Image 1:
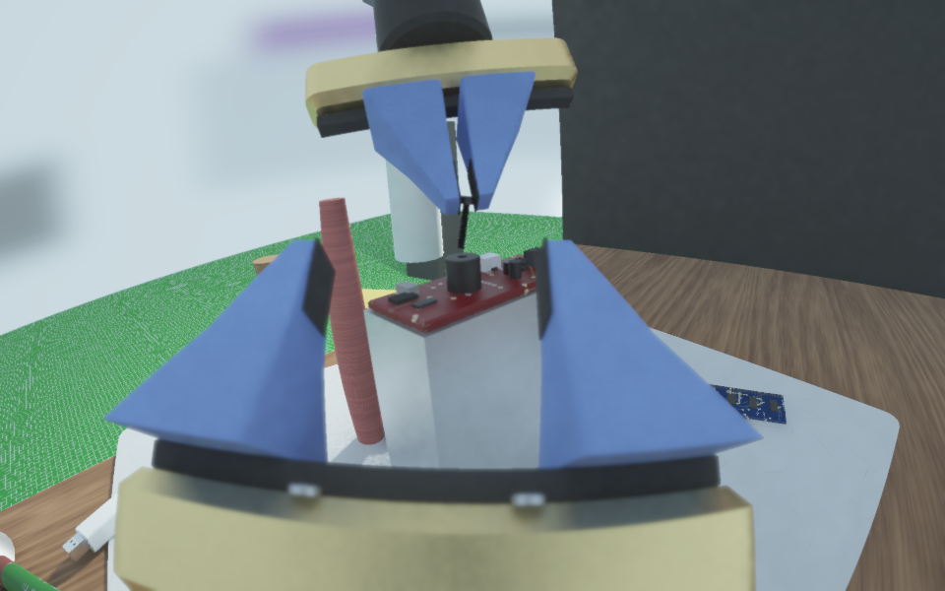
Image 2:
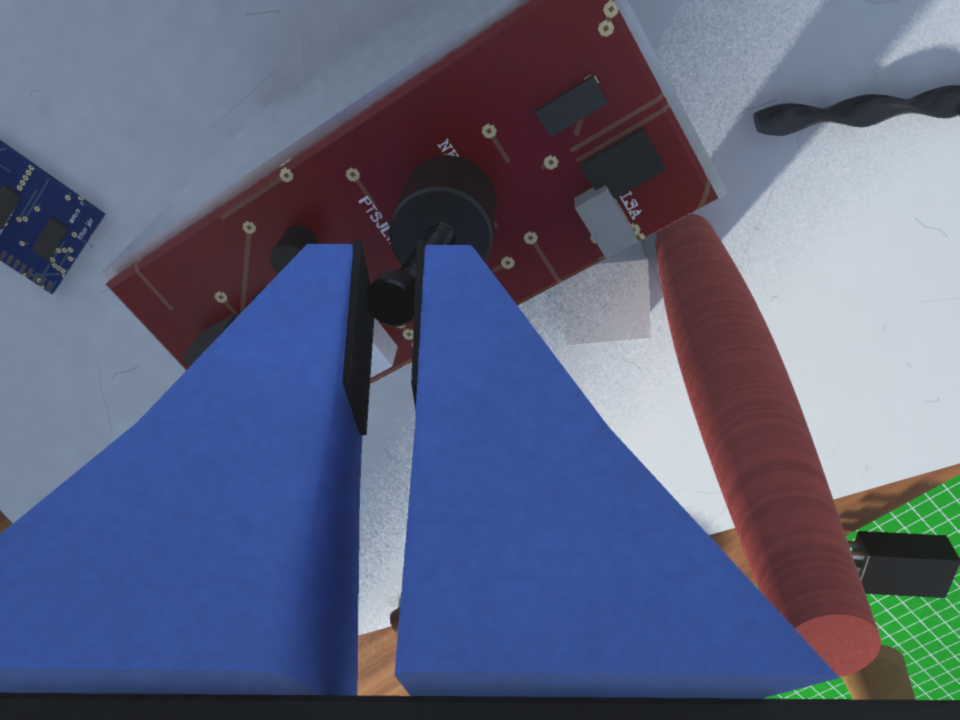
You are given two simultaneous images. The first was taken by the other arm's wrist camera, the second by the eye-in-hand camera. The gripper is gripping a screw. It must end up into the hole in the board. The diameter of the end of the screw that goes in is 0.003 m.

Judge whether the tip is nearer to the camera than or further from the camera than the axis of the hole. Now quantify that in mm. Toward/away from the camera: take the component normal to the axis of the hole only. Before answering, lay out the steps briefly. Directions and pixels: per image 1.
Image 1: tip at (460, 248), hole at (462, 256)
Image 2: tip at (442, 232), hole at (440, 237)
Let g be the gap along the axis, d the offset away from image 1's camera, and s the offset to the right in image 1
s ≈ -0.4 mm
In image 1 it looks 3.2 mm out along the axis: 0.97 g + 0.24 d = 3.2
In image 2 it looks -0.7 mm out along the axis: 0.41 g + 0.91 d + 0.1 s = -0.7
Solving: g = 3.9 mm, d = -2.5 mm
Answer: Nearer, 2.5 mm
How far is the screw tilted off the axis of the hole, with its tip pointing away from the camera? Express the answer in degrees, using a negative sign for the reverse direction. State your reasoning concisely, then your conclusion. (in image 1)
If it were straight, the screw would be seen about 77° from end-on
It's seen about 79° from end-on
Its tail end leans 79 - 77 = 2° further from the camera, so its tip points nearer to the camera
Answer: -2
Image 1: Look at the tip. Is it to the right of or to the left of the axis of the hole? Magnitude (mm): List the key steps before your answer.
Tip at (460, 248), hole at (462, 256)
Gap along the axis ≈ 3.9 mm
Pushed straight in, it lands at (461, 258)
Its miss has a component of 1.1 px to the left
Scale that way ≈ 2.66 px/mm
Offset = 1.1 / 2.66 = 0.4 mm
Answer: Left, 0.4 mm
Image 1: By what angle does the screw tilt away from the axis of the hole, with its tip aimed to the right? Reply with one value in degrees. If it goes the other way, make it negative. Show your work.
Tip at (460, 248)
10 mm back along its center line: (464, 221)
If it were straight, that would be at (458, 221)
The difference has a component of 5.3 px to the right
At about 2.73 px/mm, that's 5.3 / 2.73 = 1.9 mm
Its tail end leans asin(1.9 / 10) = 11° that way, so its tip points to the left
Answer: -11
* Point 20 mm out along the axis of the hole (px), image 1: (458, 204)
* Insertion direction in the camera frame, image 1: [0.06, 0.94, 0.33]
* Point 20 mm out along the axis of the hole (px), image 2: (422, 311)
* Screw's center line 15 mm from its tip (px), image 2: (403, 286)
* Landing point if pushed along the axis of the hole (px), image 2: (445, 220)
